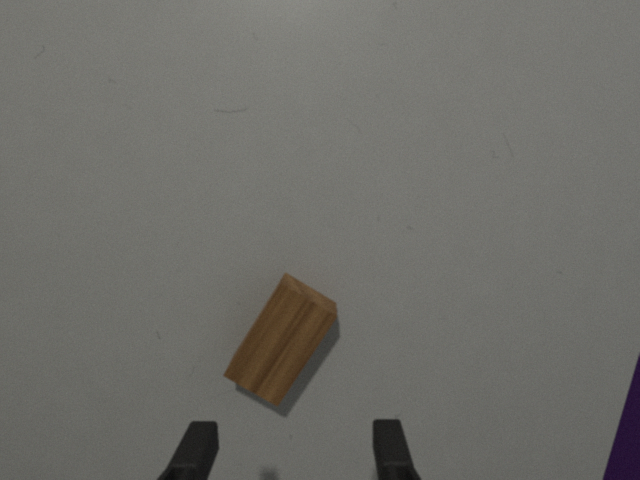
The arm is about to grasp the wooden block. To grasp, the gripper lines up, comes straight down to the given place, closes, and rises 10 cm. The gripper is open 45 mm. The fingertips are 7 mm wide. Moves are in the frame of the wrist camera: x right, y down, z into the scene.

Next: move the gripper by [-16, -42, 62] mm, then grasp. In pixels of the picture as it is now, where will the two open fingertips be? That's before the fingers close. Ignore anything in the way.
[219, 274] and [318, 273]

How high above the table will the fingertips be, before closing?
12 mm

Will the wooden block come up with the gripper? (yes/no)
no

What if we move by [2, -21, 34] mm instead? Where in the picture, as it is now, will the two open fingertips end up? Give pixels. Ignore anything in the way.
[246, 336] and [364, 334]
